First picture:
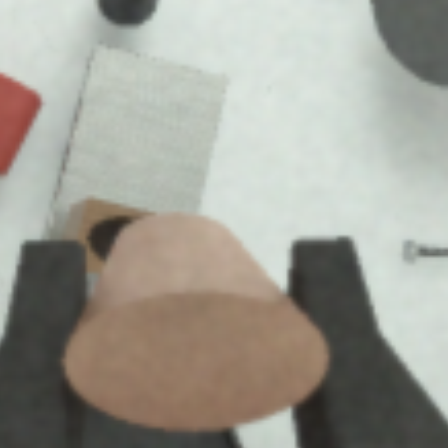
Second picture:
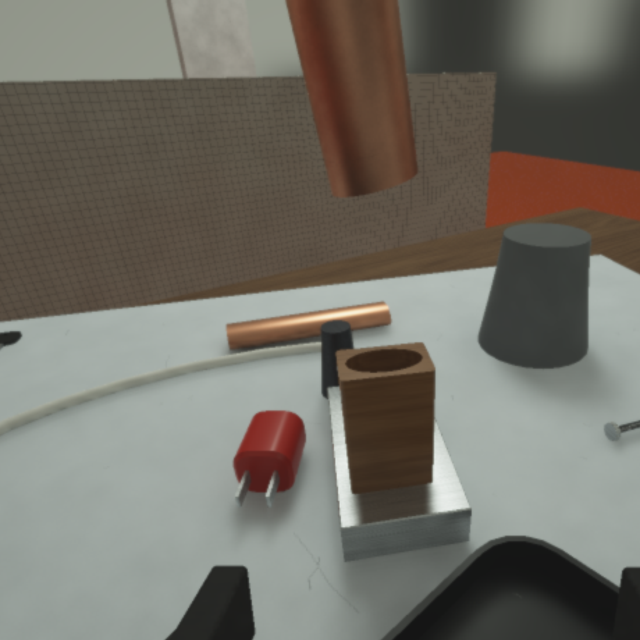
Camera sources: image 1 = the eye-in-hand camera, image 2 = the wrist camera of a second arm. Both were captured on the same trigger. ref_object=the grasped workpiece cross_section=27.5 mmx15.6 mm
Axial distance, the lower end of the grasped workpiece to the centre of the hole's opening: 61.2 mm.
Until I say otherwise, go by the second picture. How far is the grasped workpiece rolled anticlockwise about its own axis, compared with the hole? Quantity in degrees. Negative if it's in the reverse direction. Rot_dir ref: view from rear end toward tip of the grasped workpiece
14
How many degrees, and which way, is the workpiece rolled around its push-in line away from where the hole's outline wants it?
14° counterclockwise.
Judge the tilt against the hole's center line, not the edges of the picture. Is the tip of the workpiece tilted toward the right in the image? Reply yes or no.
yes
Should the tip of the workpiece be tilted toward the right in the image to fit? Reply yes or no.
no
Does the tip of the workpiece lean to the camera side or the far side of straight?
It leans to the far side, by 9°.
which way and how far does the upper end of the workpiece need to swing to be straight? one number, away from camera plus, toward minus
+9°
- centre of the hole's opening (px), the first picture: [134, 245]
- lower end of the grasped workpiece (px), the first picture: [176, 245]
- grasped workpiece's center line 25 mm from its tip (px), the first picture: [178, 259]
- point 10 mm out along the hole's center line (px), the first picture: [140, 245]
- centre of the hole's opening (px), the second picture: [384, 360]
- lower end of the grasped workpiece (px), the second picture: [375, 181]
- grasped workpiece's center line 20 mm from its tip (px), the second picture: [362, 107]
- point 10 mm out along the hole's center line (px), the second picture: [383, 335]
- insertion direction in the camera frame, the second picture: [0.01, 0.85, 0.53]
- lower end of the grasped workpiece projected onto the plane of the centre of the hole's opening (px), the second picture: [383, 360]
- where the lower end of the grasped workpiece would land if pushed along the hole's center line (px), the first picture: [134, 244]
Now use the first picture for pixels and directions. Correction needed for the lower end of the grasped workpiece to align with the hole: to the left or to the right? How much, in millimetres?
0 mm
